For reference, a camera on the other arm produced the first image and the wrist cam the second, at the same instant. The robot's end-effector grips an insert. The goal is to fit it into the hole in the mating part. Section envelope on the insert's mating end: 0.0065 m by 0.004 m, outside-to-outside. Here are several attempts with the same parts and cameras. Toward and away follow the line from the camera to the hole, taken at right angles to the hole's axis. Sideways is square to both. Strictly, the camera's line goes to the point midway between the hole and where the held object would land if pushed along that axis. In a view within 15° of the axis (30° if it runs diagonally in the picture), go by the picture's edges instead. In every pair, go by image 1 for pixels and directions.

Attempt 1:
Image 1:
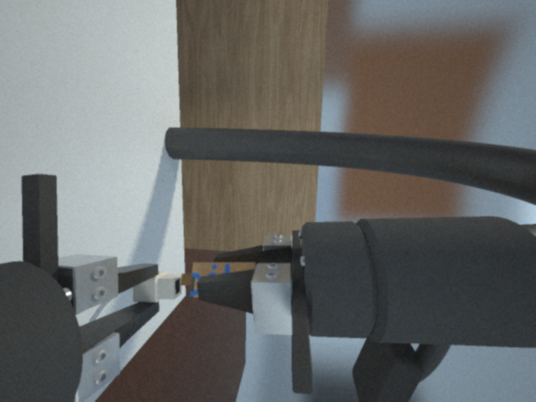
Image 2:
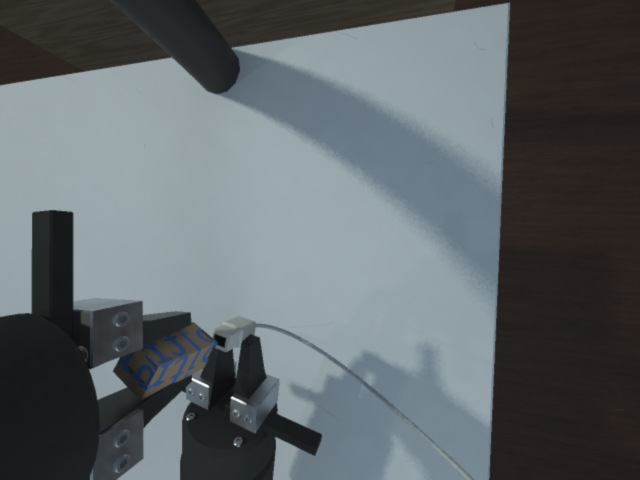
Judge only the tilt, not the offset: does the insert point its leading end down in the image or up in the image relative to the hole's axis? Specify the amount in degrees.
0°

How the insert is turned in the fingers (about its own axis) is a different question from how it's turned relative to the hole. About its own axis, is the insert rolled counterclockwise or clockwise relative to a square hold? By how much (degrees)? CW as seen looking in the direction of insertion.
Clockwise, 31°

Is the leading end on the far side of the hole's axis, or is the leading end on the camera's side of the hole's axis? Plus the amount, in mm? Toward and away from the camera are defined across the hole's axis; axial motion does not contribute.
Camera's side, 1.6 mm

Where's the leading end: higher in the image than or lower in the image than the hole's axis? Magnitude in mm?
Higher, 3.7 mm

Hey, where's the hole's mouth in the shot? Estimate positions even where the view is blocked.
[177, 286]

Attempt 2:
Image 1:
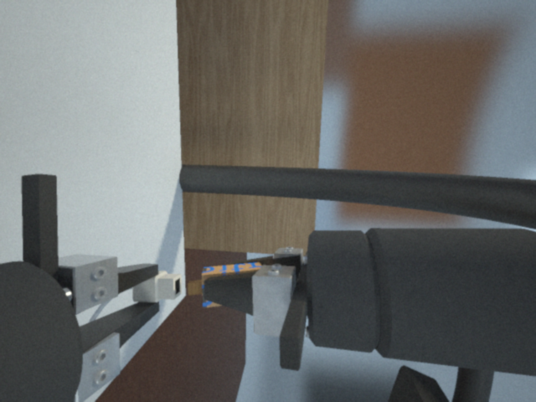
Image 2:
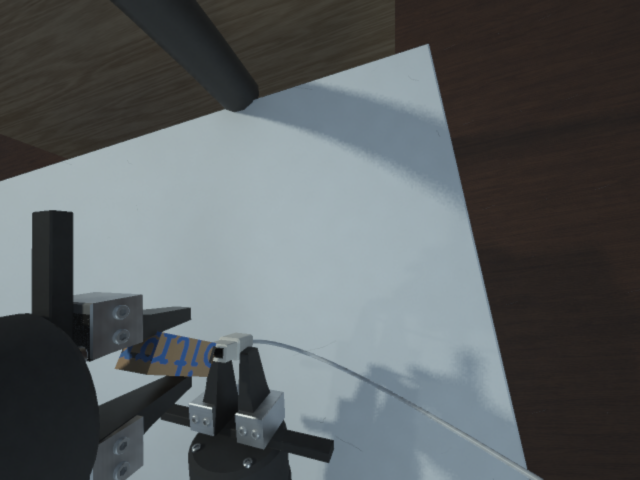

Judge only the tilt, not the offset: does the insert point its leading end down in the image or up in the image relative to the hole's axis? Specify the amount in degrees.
Down, 7°

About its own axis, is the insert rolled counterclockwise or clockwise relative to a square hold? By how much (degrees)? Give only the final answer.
0°

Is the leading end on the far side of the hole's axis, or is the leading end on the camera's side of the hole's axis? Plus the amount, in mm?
Camera's side, 1.1 mm

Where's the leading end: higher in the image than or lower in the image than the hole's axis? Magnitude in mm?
Lower, 0.9 mm

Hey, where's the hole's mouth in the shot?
[177, 286]

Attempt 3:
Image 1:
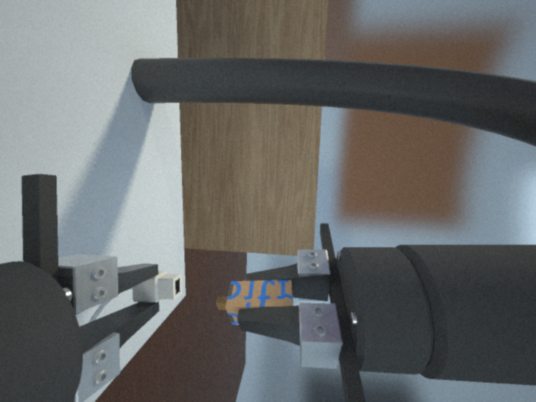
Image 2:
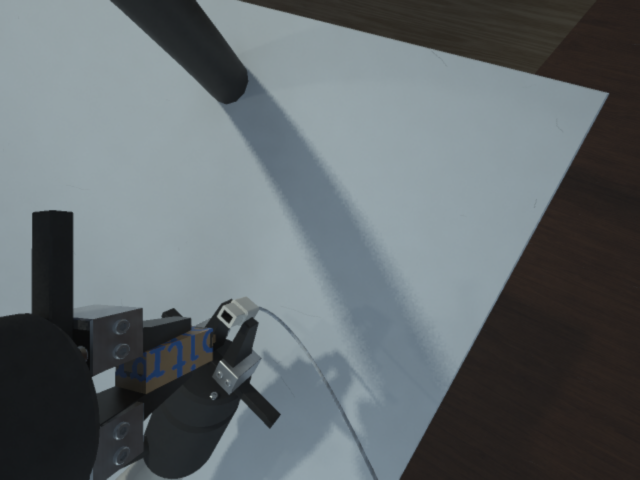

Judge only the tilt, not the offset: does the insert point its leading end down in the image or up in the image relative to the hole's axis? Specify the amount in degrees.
Down, 2°

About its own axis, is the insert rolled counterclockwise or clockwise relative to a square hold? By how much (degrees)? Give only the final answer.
0°

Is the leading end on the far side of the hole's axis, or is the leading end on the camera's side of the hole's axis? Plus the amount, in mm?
Far side, 4.3 mm

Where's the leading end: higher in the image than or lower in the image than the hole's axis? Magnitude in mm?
Lower, 8.4 mm

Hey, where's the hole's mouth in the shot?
[177, 286]

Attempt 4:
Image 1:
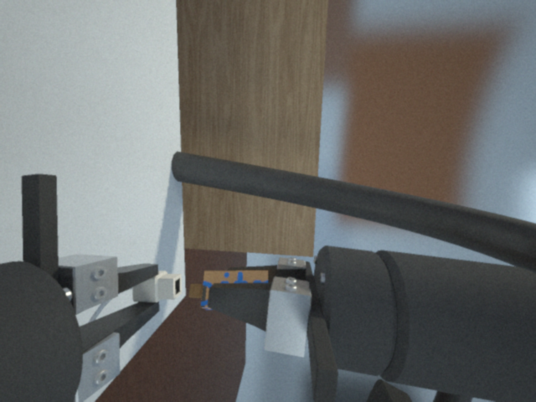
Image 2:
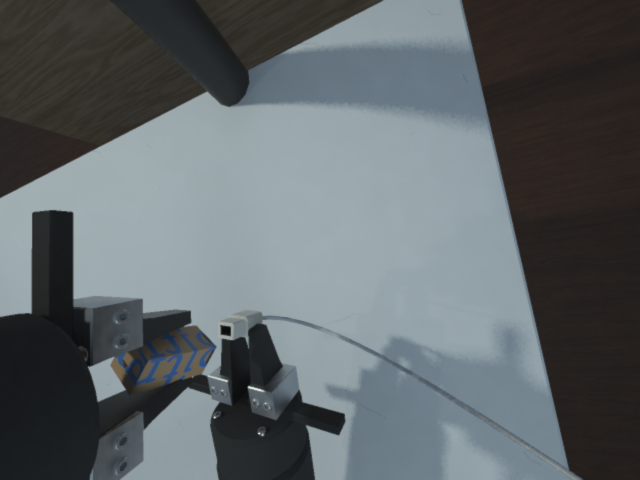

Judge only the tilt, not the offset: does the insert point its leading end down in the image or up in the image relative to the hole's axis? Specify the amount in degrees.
Down, 2°

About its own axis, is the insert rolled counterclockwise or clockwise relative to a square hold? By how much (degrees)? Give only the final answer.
Clockwise, 29°

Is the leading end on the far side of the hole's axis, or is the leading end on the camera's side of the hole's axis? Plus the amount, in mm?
Camera's side, 4.8 mm

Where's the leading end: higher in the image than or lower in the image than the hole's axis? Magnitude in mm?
Lower, 2.3 mm

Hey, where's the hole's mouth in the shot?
[177, 286]

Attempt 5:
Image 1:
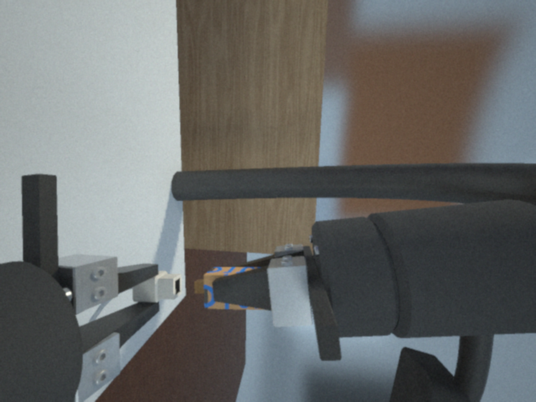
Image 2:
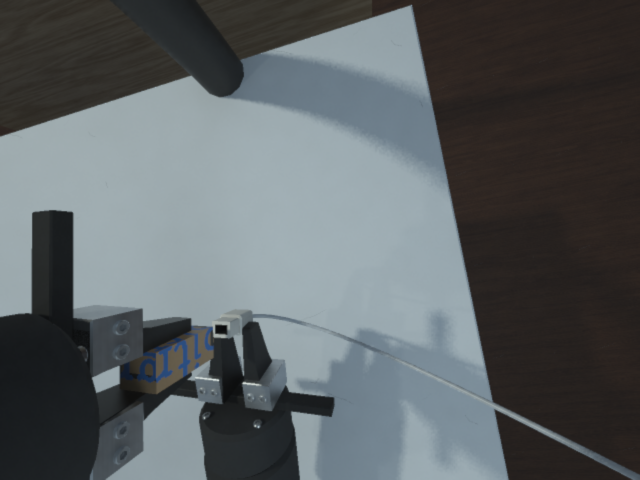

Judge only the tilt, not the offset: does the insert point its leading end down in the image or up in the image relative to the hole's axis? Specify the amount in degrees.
0°

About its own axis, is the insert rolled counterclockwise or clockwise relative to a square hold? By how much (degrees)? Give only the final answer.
0°

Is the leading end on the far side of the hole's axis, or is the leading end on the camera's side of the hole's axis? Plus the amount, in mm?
Camera's side, 0.1 mm

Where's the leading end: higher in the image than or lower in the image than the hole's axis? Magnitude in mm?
Higher, 0.1 mm

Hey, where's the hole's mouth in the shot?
[177, 286]

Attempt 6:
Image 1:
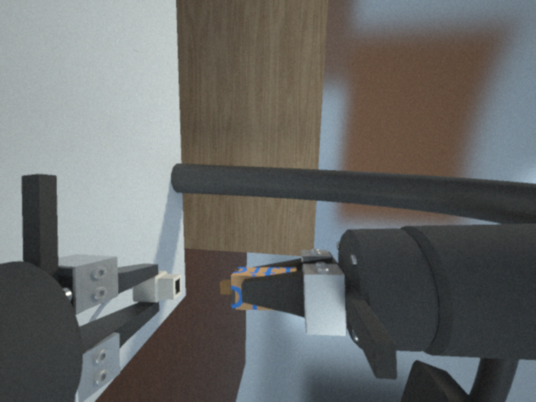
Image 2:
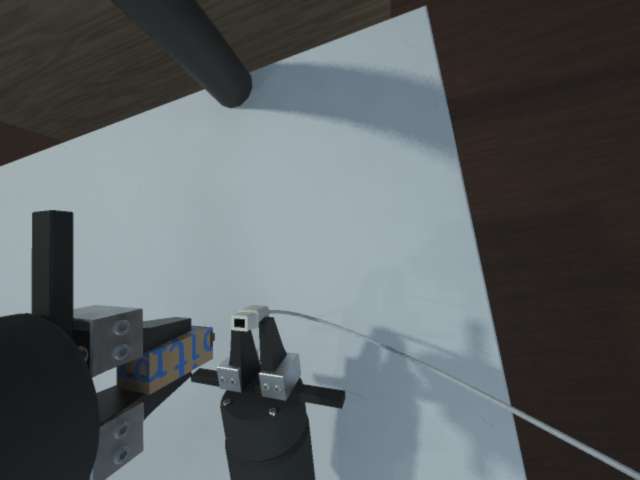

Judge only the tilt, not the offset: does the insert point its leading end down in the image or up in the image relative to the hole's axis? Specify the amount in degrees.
0°

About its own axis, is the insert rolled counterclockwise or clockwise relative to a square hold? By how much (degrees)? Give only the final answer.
0°

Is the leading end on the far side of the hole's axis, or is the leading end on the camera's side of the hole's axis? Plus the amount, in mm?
0.0 mm

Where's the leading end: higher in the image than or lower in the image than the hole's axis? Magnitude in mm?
0.0 mm

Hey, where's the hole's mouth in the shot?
[177, 286]
